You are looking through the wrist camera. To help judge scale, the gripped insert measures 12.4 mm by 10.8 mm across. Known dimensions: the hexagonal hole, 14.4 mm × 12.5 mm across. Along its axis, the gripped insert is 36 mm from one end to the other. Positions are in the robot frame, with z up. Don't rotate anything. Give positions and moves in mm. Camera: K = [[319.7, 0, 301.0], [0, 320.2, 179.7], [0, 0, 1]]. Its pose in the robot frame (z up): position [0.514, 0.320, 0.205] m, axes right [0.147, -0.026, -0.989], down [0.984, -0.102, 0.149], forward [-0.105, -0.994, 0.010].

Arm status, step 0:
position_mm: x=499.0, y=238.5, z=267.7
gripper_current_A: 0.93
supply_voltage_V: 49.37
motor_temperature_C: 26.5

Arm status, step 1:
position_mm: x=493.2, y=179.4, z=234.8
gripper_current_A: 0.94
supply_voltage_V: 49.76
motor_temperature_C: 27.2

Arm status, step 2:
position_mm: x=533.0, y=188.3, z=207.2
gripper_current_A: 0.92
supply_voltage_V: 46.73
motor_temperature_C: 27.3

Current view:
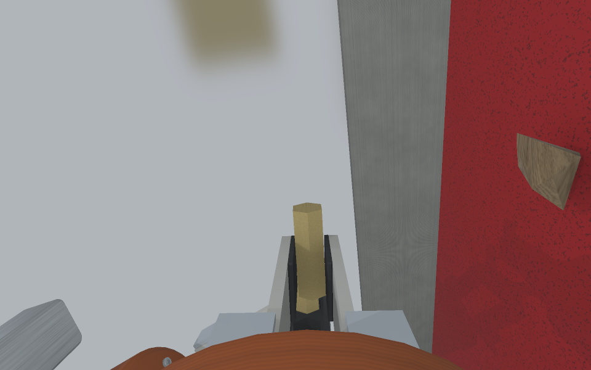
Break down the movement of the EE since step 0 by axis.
x=34.0, y=-50.2, z=-60.5
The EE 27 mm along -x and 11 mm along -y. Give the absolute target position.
x=506.0, y=177.3, z=207.2
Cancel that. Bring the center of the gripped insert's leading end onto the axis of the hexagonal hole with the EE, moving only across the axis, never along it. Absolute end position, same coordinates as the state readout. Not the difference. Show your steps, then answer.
Now at x=533.0, y=188.3, z=207.2
Move by x=-1.7, y=-4.8, z=4.0
x: 533.0 - 1.7 = 531.3
y: 188.3 - 4.8 = 183.5
z: 207.2 + 4.0 = 211.2
=> x=531.3, y=183.5, z=211.2
